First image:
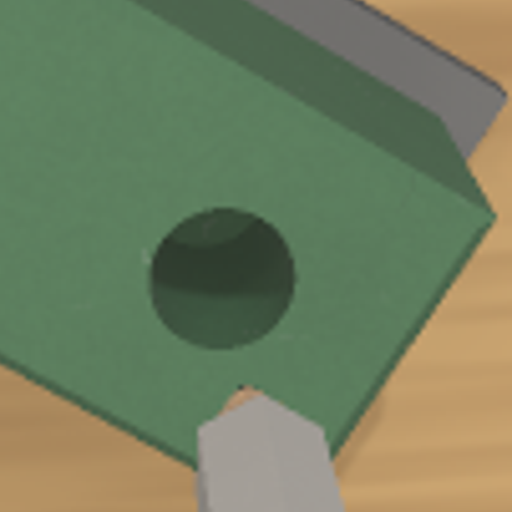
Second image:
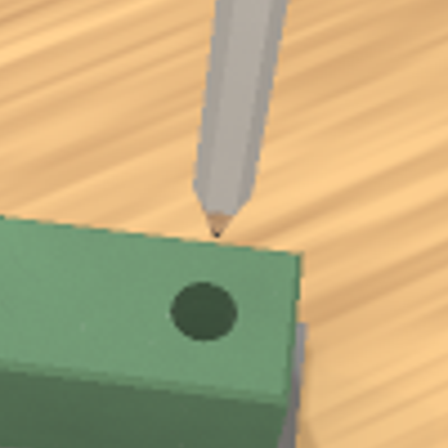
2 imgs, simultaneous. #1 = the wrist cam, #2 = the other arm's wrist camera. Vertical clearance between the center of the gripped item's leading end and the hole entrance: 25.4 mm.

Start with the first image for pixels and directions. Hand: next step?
It's lined up and straight, so slide it straight in.
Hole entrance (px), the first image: (222, 280)
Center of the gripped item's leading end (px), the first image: (244, 390)
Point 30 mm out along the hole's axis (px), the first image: (248, 414)
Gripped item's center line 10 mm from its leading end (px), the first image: (255, 443)
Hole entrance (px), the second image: (204, 311)
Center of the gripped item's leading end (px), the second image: (215, 235)
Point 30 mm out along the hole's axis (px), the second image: (217, 221)
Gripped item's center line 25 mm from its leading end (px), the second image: (229, 147)
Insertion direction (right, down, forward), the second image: [-0.04, 0.36, 0.93]
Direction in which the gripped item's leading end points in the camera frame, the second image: [-0.04, 0.36, 0.93]
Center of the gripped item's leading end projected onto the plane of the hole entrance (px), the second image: (204, 311)
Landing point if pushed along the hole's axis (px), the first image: (222, 279)
